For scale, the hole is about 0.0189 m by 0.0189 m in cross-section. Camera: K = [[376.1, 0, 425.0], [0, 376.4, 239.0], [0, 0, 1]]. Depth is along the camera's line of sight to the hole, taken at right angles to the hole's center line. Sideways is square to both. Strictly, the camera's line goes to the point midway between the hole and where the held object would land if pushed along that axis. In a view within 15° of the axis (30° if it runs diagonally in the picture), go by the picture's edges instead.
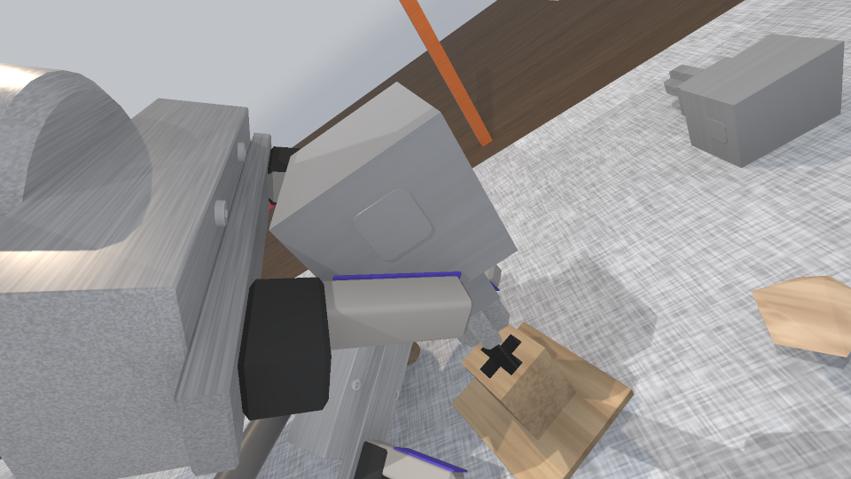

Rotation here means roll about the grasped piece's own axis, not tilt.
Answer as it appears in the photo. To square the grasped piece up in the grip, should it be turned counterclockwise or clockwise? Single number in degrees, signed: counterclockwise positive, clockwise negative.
1
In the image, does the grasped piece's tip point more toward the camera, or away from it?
away
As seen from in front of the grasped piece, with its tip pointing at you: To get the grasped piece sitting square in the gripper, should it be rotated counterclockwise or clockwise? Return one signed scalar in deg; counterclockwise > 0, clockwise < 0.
-1
